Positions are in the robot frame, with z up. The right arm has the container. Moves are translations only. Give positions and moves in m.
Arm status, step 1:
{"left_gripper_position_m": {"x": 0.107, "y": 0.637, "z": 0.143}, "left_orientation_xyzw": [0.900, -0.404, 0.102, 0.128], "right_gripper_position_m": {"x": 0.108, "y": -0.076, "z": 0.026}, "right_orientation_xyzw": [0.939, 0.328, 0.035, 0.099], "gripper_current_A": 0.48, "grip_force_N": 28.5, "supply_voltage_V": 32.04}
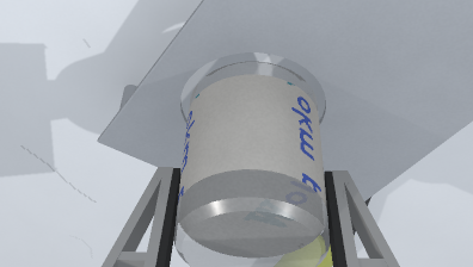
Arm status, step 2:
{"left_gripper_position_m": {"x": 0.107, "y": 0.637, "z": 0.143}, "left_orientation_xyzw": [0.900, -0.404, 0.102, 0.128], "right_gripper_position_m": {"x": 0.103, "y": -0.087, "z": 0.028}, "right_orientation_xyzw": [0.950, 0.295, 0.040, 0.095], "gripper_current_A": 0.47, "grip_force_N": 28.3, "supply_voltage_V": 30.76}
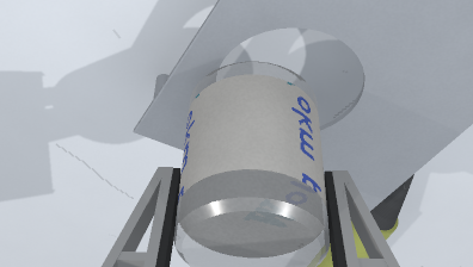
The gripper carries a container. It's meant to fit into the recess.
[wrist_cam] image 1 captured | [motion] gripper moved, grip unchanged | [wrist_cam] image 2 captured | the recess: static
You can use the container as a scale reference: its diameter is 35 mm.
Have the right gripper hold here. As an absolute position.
{"x": 0.103, "y": -0.087, "z": 0.028}
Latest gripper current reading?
0.47 A
